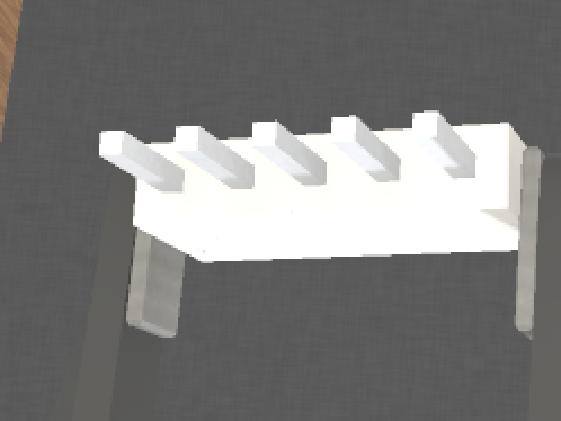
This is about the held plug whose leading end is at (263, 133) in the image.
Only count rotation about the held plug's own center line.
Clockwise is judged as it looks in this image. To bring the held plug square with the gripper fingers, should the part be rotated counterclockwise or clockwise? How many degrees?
2.2° clockwise
